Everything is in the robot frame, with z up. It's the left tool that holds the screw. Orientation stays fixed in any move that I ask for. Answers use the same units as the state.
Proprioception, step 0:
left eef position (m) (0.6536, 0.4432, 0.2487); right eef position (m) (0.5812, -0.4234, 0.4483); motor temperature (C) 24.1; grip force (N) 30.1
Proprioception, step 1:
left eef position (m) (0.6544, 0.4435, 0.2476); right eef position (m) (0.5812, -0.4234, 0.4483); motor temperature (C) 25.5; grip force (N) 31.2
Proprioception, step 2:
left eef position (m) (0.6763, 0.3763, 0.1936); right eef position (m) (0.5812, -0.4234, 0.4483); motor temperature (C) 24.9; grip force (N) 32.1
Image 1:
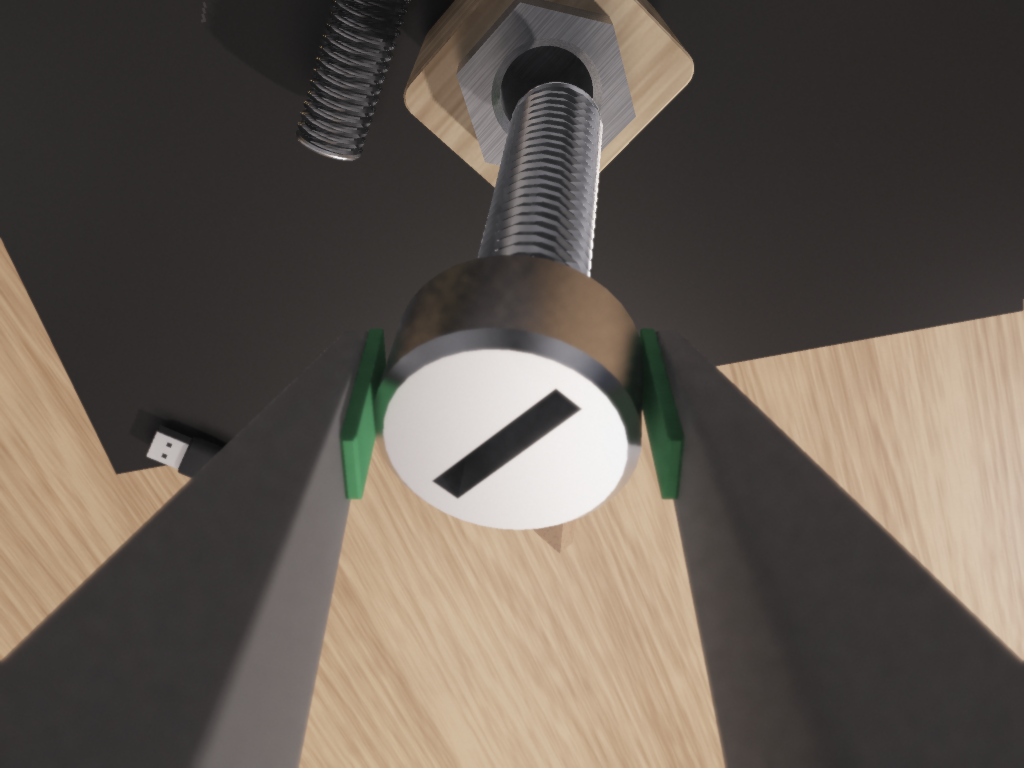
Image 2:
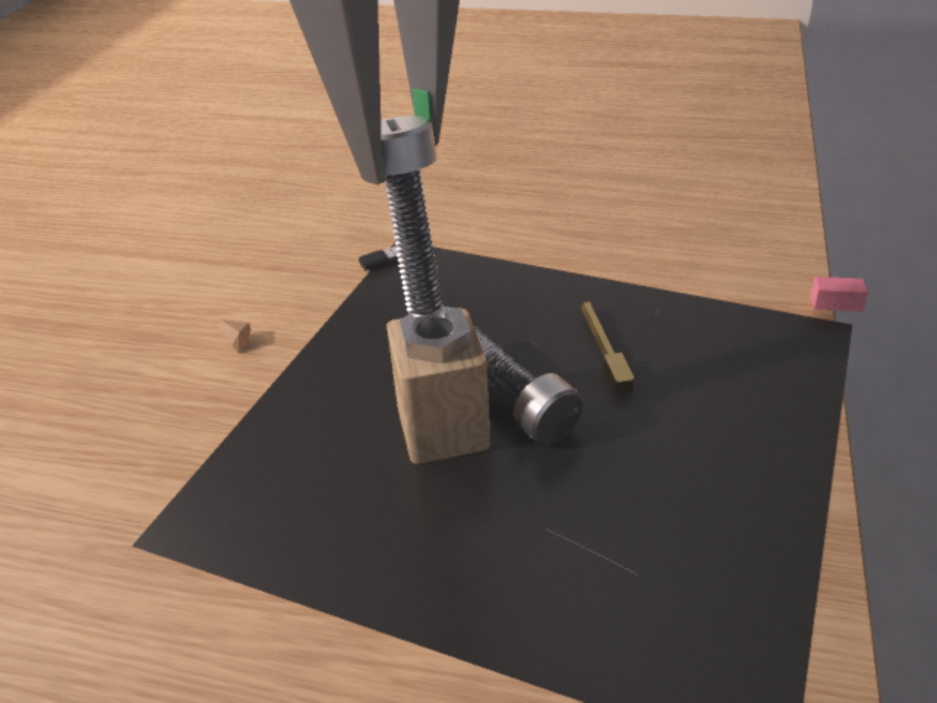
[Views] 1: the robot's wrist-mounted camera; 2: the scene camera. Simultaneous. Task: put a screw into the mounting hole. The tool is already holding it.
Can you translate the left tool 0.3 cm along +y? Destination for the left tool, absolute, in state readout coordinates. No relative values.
(0.6763, 0.3793, 0.1936)
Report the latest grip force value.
32.1 N
